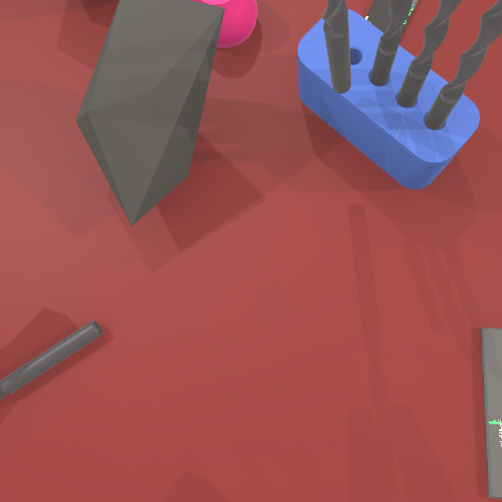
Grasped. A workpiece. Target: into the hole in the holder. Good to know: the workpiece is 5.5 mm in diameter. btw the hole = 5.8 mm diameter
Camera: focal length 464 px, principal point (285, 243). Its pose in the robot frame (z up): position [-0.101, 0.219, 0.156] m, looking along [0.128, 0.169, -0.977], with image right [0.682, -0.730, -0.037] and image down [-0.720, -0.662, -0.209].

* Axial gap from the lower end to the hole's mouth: 0.0074 m

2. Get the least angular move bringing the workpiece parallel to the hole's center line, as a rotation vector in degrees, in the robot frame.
[-1, 12, 0]
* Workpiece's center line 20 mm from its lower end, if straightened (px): (348, 41)
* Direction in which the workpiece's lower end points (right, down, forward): [0.16, 0.04, 0.99]
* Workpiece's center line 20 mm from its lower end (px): (338, 54)

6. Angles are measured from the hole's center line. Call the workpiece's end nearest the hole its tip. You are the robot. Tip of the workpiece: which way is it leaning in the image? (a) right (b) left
a
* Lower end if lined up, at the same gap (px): (355, 40)

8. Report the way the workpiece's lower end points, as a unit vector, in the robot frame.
[0.20, 0.03, -0.98]
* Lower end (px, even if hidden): (341, 84)
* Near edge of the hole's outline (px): (351, 63)
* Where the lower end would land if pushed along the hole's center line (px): (339, 97)

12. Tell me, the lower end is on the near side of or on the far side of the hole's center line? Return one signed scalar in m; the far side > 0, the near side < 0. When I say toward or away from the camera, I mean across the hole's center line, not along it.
-0.0149
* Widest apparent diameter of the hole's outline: 19 px
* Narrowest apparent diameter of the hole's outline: 17 px
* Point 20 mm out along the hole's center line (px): (360, 10)

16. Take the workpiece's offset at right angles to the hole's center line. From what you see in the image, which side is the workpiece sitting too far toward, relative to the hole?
The left

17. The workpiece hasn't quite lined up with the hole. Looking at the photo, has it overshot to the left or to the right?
It has overshot to the left.

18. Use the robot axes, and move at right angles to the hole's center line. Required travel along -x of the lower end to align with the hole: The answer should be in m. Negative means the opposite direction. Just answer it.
-0.0135
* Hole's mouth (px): (352, 55)

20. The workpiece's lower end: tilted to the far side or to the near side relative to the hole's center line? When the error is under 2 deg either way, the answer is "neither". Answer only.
Far side
